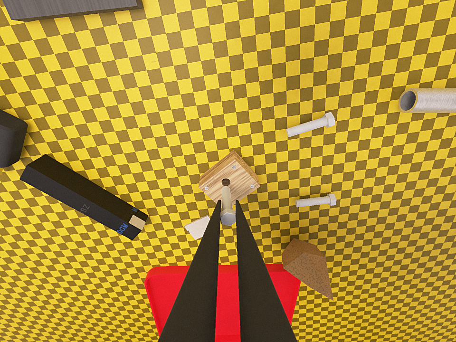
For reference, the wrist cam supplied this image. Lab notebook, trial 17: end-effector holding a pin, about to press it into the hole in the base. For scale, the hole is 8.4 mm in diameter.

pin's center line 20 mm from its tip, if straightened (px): (226, 203)
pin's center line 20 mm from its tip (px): (226, 203)
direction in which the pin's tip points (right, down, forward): [-0.05, -0.47, 0.88]
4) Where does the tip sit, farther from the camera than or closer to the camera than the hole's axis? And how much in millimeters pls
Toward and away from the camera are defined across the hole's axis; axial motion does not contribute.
2.3 mm farther
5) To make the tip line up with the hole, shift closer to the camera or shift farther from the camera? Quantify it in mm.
2.3 mm closer
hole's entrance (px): (225, 182)
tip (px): (225, 190)
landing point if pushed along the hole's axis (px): (225, 184)
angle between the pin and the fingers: 4°
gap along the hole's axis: 9.6 mm
